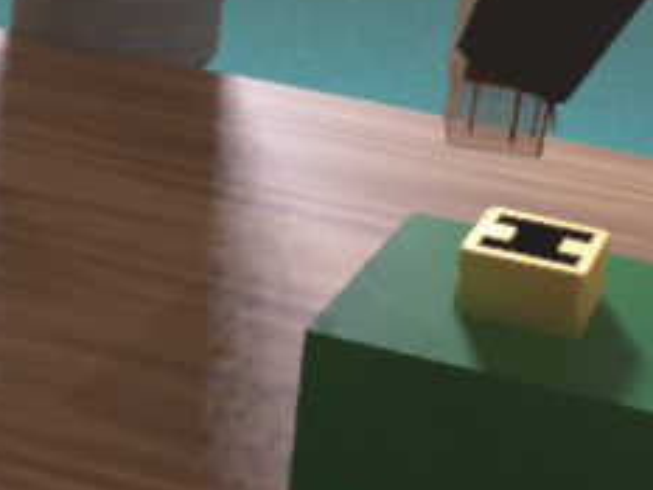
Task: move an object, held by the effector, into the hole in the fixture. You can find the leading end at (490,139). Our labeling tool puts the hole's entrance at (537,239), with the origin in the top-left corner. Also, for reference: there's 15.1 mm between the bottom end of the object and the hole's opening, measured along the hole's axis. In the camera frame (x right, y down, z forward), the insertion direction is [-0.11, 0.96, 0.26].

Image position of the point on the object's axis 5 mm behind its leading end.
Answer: (495,108)
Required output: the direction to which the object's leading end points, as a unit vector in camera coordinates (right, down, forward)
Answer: [-0.15, 0.96, 0.22]
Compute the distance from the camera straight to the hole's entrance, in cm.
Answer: 27.7 cm
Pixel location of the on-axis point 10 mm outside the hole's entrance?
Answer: (545,179)
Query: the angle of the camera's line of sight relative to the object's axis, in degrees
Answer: 73.8
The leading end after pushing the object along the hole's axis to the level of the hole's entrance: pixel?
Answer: (478,229)
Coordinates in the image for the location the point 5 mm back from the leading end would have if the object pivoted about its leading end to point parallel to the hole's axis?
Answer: (494,108)
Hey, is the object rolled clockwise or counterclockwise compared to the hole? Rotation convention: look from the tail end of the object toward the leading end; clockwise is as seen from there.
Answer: counterclockwise
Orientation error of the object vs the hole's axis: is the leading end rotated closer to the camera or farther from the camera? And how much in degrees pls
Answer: 2.2 degrees closer
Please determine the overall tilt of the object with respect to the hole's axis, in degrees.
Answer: 2.9
